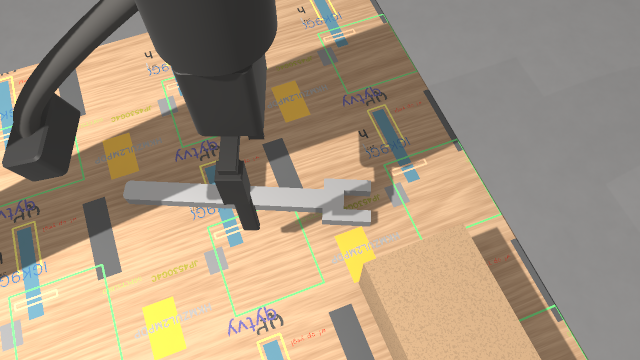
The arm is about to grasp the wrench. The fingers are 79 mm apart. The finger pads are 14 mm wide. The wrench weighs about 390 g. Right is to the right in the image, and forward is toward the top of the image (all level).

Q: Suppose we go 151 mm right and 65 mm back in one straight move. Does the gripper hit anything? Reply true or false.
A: true
